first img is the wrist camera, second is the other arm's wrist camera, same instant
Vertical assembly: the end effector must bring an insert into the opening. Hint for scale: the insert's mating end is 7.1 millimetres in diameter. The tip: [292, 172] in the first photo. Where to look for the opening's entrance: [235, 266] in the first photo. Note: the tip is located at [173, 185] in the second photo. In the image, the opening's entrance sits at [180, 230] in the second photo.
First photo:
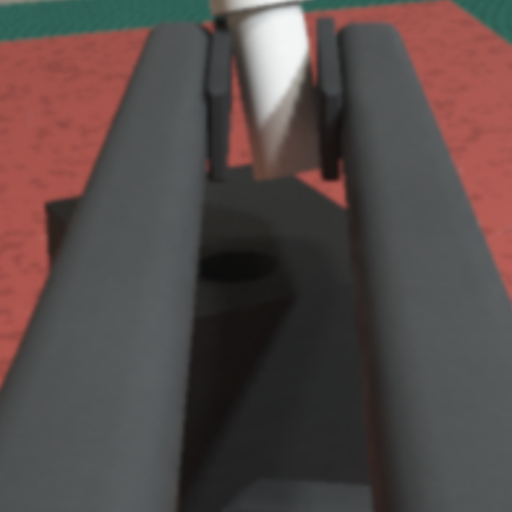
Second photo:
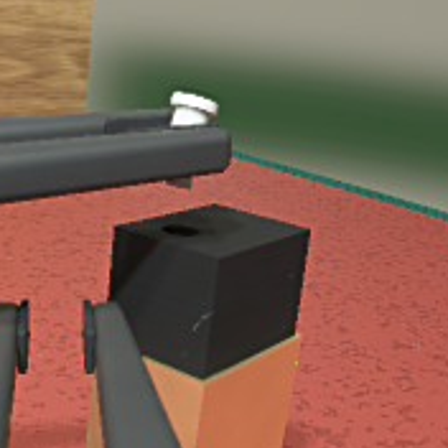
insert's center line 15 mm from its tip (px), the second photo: [192, 113]

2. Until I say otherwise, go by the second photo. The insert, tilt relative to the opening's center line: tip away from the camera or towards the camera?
towards

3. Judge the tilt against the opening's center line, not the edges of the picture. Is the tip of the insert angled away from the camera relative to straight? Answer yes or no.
no
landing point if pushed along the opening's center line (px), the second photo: [167, 240]
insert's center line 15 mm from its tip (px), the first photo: [263, 14]
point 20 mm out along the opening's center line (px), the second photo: [190, 137]

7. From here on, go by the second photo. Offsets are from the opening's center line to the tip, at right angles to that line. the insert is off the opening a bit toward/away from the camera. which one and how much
toward, 8.3 mm

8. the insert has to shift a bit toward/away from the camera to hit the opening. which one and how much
away, 8.3 mm
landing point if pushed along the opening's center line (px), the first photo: [298, 288]
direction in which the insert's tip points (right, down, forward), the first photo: [0.18, 0.97, -0.15]

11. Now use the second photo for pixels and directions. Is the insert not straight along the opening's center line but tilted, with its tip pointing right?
no

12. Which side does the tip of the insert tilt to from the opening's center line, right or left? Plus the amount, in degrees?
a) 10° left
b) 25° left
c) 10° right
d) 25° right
a
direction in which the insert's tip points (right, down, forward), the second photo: [-0.27, 0.96, 0.00]
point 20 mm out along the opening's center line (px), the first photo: [225, 67]

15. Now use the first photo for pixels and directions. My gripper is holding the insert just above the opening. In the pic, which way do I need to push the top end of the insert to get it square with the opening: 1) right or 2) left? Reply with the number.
1

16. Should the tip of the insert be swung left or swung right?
It should be swung left.
